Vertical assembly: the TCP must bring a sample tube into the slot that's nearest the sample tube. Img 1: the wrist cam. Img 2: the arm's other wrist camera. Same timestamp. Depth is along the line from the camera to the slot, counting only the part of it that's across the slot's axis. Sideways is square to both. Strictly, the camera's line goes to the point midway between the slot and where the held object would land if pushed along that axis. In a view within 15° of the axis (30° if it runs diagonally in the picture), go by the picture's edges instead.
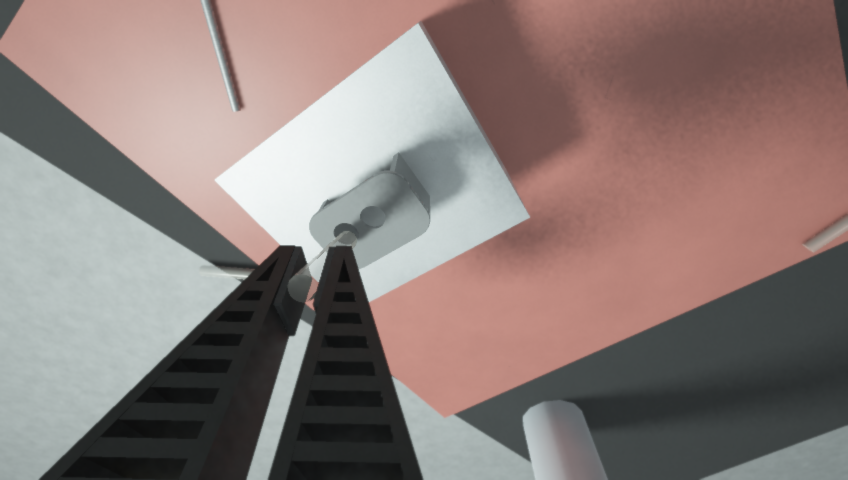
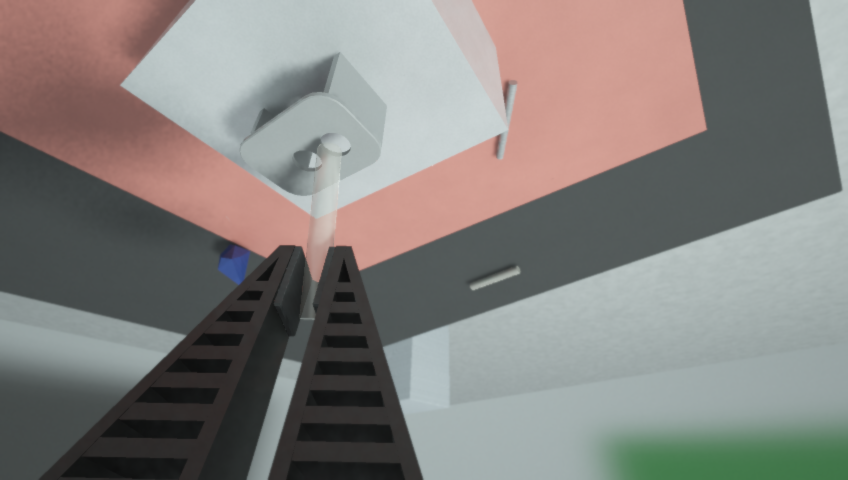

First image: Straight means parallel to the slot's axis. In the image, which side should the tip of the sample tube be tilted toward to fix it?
Left
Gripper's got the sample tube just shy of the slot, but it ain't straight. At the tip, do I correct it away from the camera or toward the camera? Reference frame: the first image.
Toward
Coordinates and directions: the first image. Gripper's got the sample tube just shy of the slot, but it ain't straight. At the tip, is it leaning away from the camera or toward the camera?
Away
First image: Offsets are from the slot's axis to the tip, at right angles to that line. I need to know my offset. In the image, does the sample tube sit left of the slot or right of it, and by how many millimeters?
Right of it, 1.6 mm
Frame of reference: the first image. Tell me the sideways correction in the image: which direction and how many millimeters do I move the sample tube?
Left, 1.6 mm
